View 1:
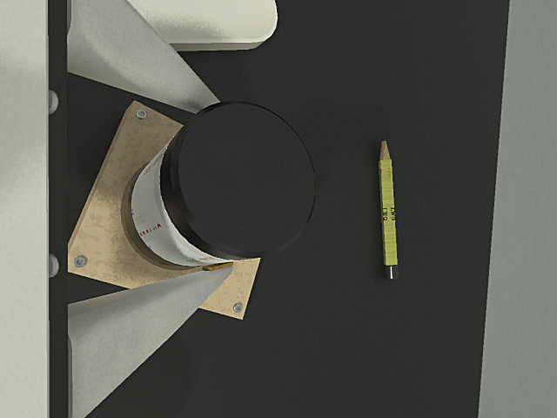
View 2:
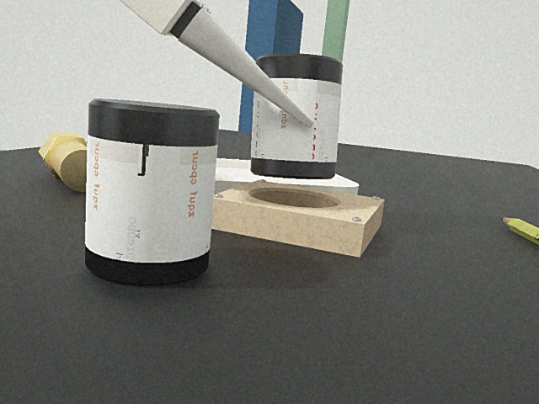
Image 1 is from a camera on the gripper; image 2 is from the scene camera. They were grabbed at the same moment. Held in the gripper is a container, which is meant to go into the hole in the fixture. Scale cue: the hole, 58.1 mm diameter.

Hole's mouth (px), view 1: [181, 211]
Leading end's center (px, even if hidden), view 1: [185, 210]
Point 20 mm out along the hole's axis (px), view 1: [196, 209]
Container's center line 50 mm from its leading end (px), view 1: [225, 190]
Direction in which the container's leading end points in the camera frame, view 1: [-0.52, 0.17, 0.84]
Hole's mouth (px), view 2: [294, 196]
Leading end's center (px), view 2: [292, 176]
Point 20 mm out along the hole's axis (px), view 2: [297, 167]
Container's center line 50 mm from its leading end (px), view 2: [297, 99]
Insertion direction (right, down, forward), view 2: [-0.10, 0.97, 0.21]
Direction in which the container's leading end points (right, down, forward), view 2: [-0.05, 0.99, 0.13]
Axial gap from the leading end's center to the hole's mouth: 13.8 mm
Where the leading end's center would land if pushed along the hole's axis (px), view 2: [290, 196]
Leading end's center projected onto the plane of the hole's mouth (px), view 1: [176, 212]
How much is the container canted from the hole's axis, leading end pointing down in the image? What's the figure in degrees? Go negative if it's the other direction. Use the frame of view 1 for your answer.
5.4
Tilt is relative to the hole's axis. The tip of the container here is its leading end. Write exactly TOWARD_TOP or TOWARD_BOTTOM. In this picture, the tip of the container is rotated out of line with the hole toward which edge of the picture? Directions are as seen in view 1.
TOWARD_BOTTOM
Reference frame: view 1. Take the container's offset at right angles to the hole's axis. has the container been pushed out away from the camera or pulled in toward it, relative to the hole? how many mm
pulled in toward the camera, 2.9 mm
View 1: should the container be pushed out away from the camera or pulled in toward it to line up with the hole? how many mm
pushed out away from the camera, 2.9 mm
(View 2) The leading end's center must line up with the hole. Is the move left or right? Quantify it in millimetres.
Right, 2.9 mm
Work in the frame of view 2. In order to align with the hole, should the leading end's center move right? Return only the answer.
Yes
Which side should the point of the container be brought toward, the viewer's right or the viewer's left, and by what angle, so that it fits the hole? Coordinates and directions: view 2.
The viewer's left, 2.8°
